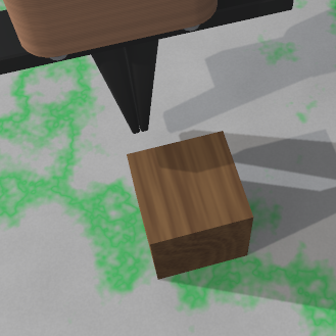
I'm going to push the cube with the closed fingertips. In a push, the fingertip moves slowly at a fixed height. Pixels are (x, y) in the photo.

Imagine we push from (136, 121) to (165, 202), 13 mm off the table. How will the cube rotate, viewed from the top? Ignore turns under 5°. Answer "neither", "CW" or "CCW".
CCW

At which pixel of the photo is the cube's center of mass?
(189, 207)
